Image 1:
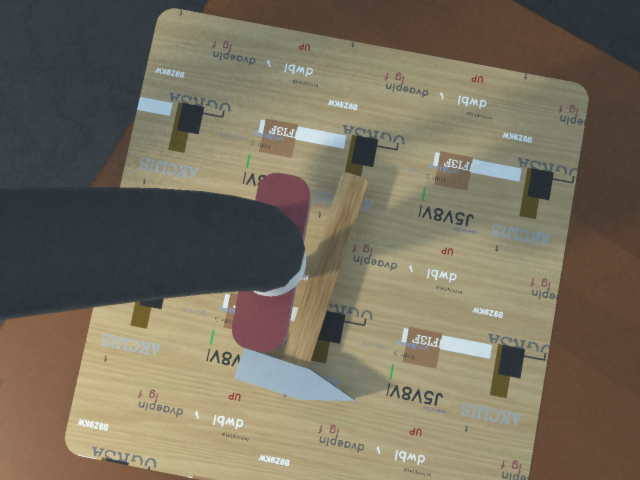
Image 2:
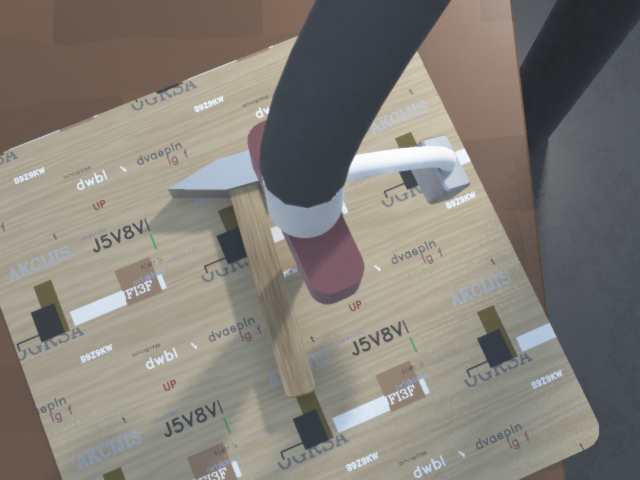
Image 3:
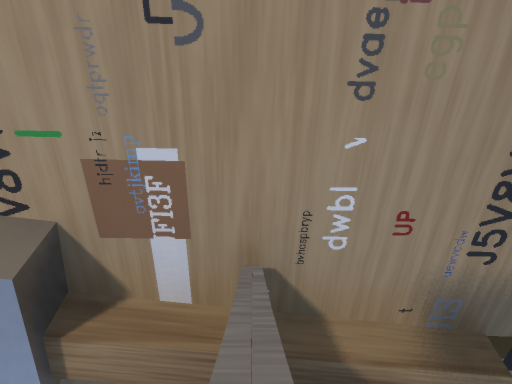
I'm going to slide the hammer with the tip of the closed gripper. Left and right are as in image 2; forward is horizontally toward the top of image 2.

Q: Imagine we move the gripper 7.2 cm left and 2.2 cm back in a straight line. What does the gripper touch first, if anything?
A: The hammer
